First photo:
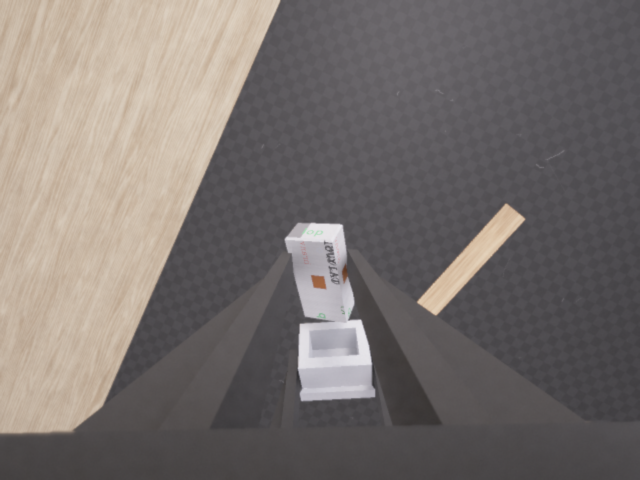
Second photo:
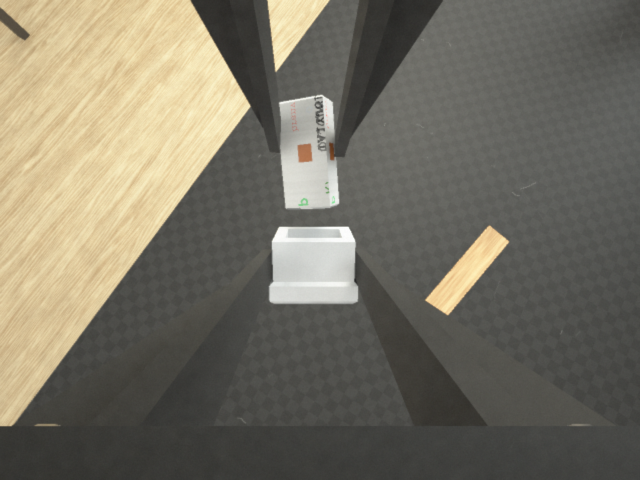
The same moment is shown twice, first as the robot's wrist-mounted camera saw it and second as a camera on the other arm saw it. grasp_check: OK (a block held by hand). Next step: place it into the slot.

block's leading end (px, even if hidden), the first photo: [330, 310]
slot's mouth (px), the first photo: [333, 342]
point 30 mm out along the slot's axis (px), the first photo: [328, 298]
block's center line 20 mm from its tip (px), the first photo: [323, 279]
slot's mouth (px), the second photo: [313, 233]
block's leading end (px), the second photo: [312, 207]
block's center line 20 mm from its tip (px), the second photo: [309, 163]
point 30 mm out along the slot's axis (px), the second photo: [313, 162]
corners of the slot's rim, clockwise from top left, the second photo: [288, 229], [339, 229], [342, 238], [285, 238]
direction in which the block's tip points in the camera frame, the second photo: [0.08, 0.98, 0.16]
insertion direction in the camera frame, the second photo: [0.00, 0.97, 0.24]
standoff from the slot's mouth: 9.5 mm
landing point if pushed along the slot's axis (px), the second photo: [312, 227]
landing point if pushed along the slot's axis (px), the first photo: [331, 323]
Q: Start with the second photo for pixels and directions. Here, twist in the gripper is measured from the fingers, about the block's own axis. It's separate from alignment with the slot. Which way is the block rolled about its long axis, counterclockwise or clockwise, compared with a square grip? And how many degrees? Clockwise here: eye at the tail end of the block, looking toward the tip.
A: 21 degrees clockwise
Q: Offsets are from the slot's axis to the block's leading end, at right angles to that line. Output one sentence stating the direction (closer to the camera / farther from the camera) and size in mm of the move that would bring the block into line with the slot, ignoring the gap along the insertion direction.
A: Move it 11.1 mm closer to the camera.
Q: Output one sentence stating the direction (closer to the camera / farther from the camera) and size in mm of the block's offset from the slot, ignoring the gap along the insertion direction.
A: The block is 11.1 mm farther from the camera.
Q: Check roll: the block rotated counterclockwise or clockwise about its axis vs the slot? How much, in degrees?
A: 21 degrees clockwise
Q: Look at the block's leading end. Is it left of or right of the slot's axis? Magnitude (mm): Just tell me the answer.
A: 0.4 mm left
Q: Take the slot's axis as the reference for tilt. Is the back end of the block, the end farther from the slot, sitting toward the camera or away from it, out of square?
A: Away from it
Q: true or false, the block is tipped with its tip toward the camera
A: true
